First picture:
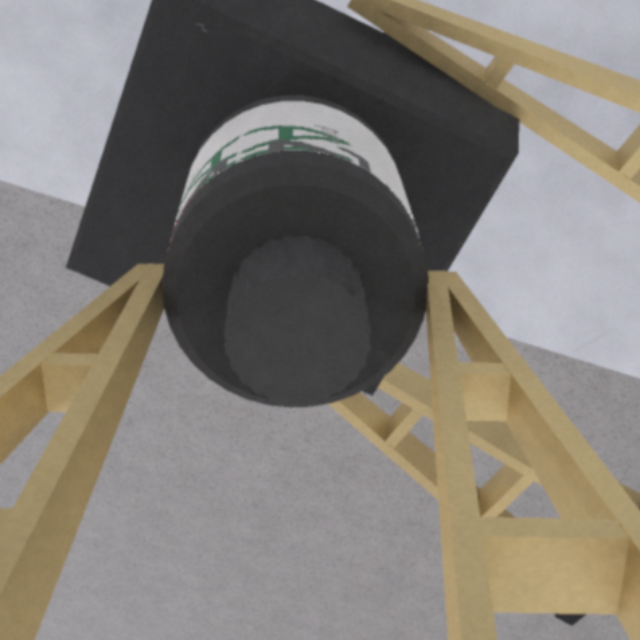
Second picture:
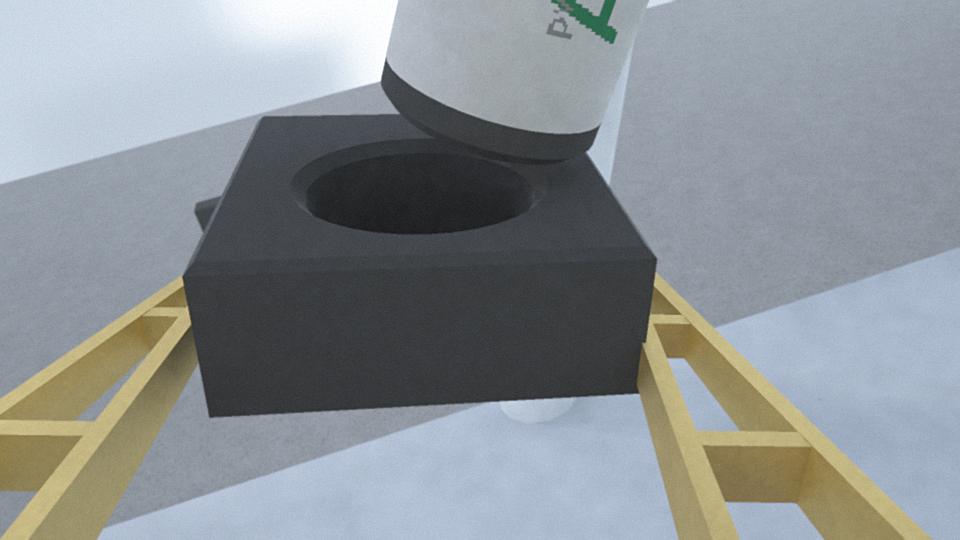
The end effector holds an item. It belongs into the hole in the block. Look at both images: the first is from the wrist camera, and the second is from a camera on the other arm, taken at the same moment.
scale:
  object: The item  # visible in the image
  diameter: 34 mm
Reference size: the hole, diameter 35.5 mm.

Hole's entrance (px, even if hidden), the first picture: (301, 228)
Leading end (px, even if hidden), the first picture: (295, 197)
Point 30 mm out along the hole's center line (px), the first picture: (266, 331)
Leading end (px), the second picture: (485, 117)
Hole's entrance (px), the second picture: (420, 179)
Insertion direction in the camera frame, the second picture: [-0.01, 0.88, 0.47]
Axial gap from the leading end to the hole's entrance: 8.5 mm
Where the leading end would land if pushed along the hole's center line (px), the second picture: (484, 169)
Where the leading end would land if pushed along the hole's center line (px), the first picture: (304, 172)
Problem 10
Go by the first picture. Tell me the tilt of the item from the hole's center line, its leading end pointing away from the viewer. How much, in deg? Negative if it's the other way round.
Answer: 14
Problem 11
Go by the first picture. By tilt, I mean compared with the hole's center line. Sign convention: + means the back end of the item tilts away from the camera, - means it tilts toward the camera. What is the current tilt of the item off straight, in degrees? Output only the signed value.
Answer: -14
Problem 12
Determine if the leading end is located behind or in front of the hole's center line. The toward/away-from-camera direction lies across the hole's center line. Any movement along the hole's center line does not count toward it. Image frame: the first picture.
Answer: In front
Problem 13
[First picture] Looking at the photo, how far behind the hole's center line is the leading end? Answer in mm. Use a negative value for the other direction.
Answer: -10.7
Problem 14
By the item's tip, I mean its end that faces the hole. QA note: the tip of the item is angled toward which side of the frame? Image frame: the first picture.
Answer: Left
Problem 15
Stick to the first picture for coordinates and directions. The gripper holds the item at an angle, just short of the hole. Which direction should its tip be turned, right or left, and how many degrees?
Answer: Right, 7 degrees
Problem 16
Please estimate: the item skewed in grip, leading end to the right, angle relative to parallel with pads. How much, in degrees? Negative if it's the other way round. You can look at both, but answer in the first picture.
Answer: -5
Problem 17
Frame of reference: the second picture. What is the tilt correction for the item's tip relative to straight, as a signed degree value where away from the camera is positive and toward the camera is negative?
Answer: -5°
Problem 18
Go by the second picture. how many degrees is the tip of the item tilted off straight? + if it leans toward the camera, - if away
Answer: -5°
